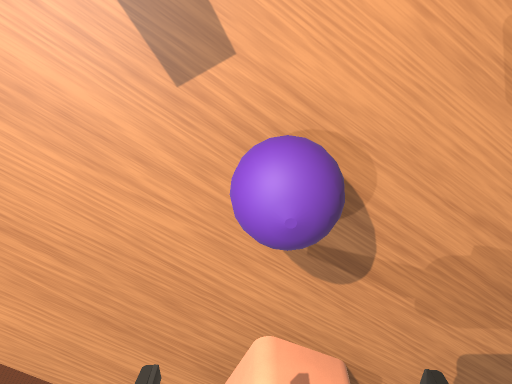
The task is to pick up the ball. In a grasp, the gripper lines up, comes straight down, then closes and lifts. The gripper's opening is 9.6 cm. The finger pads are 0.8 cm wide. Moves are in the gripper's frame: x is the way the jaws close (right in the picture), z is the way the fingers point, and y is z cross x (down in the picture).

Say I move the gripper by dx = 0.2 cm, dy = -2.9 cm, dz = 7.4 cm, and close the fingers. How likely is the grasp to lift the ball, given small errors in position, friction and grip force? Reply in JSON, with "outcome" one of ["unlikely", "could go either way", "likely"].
{"outcome": "likely"}

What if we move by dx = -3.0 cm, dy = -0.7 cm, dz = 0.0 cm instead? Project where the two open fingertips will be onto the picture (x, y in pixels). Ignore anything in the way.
(75, 356) and (341, 360)
